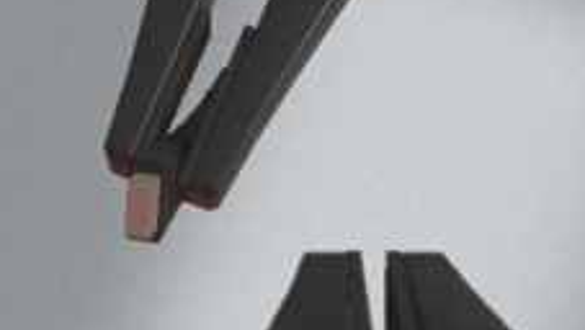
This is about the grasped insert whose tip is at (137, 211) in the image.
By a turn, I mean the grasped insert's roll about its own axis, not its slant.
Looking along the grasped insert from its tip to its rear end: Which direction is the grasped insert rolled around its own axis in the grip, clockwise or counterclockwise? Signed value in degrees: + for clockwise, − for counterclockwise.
-14
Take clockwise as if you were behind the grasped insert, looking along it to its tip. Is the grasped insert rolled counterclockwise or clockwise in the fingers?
clockwise
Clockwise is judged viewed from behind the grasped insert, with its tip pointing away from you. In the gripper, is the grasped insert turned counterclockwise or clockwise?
clockwise
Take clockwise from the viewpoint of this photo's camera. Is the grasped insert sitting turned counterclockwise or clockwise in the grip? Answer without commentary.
counterclockwise
